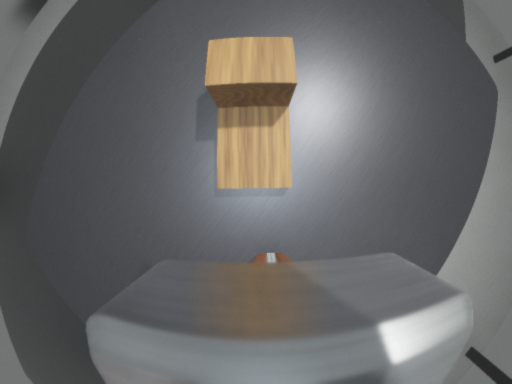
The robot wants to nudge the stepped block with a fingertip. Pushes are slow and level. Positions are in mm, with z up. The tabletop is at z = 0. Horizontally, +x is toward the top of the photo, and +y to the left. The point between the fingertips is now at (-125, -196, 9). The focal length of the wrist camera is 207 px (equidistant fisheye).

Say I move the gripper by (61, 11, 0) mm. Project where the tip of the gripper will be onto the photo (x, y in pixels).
(252, 163)

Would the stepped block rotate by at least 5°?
No

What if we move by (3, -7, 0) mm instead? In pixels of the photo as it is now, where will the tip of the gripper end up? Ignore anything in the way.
(281, 254)

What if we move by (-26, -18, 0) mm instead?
(295, 292)

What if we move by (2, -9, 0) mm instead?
(284, 255)

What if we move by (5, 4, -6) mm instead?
(264, 248)

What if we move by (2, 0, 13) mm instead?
(271, 263)
